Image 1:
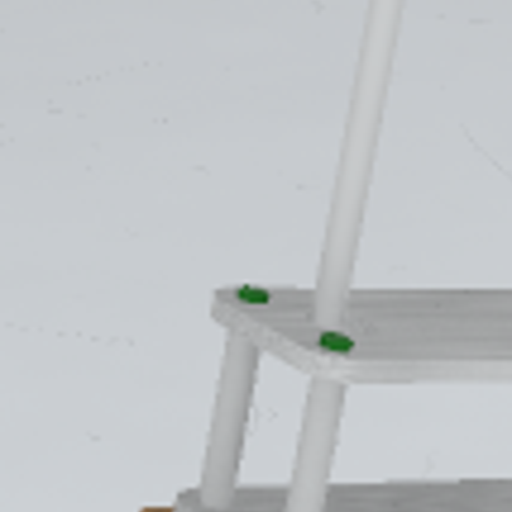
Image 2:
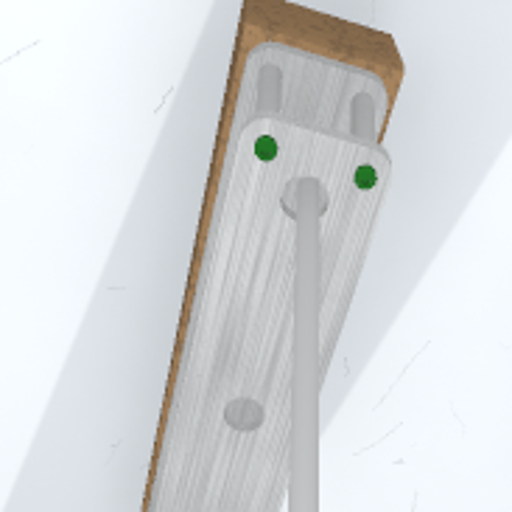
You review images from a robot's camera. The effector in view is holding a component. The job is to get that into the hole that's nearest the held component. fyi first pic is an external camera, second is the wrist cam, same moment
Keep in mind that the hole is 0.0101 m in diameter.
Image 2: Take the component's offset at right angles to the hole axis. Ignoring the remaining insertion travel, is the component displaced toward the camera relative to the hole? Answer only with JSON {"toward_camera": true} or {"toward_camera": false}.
{"toward_camera": true}
